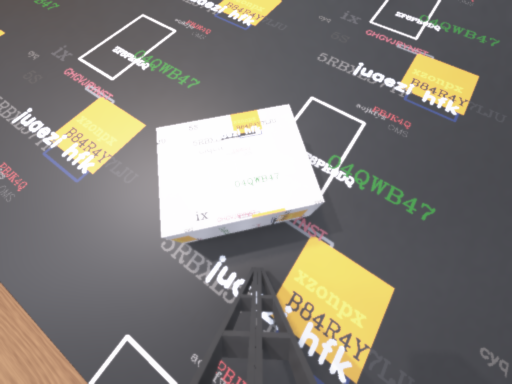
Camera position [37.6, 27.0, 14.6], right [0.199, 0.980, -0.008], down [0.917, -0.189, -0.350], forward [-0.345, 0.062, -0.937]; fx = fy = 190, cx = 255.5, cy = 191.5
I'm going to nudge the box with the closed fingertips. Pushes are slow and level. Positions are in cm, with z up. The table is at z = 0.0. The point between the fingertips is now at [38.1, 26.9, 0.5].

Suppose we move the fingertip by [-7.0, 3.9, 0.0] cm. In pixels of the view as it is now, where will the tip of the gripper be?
[286, 170]

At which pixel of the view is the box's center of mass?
[236, 174]

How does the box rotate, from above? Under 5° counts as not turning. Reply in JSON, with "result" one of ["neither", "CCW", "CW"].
{"result": "CCW"}

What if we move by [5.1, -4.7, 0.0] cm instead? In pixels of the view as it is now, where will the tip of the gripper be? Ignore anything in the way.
[195, 382]

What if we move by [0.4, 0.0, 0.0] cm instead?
[258, 276]

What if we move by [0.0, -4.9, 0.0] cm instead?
[184, 287]
